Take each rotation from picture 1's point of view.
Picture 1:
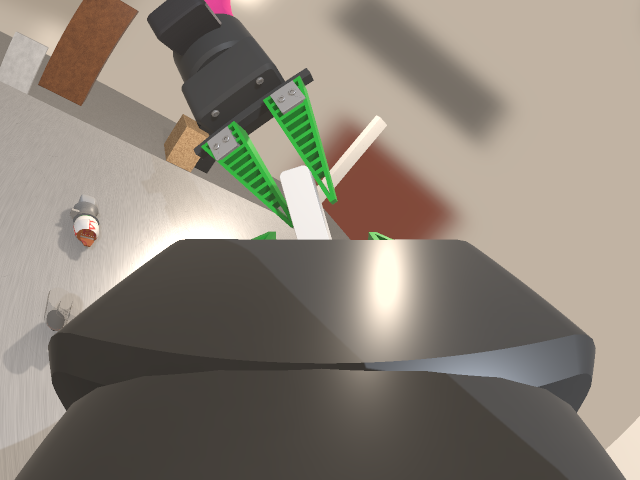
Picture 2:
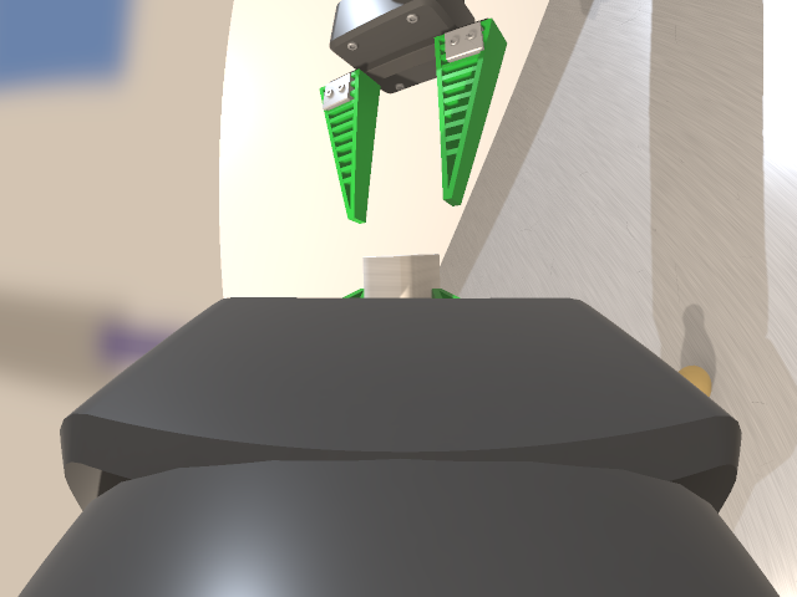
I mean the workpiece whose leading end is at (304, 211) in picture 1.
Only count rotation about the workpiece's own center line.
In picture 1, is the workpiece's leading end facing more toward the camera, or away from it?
toward
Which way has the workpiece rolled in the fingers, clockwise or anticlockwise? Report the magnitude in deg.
16.9 deg clockwise
